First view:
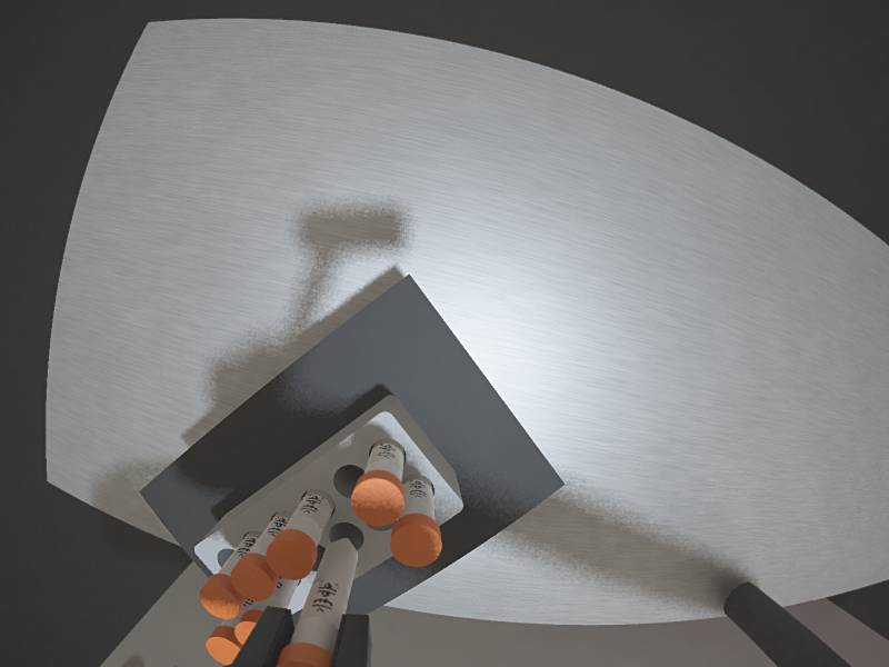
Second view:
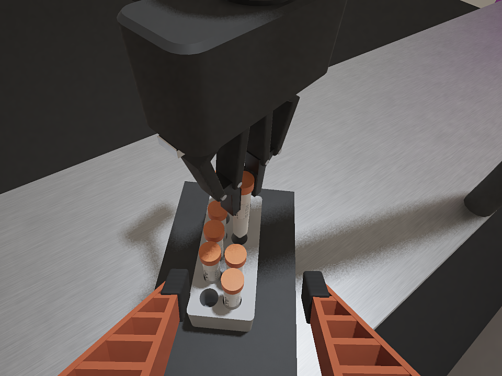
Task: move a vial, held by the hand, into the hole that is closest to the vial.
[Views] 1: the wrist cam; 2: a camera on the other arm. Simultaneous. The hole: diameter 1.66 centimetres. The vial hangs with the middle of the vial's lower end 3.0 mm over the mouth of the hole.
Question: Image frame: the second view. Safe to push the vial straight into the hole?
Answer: Yes. It's lined up and straight, so guide it straight in.
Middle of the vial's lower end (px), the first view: (345,541)
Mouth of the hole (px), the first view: (346,537)
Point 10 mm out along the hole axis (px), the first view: (343,547)
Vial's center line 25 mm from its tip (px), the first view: (337,569)
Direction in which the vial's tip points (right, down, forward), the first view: [-0.06, -0.03, 1.00]
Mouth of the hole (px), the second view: (239,237)
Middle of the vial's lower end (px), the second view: (239,236)
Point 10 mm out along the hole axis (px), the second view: (239,232)
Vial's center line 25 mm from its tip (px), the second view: (240,223)
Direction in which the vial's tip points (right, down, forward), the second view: [-0.06, 0.61, 0.79]
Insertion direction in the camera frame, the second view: [-0.06, 0.61, 0.79]
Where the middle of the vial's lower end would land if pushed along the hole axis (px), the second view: (239,237)
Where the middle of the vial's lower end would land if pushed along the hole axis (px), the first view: (346,538)
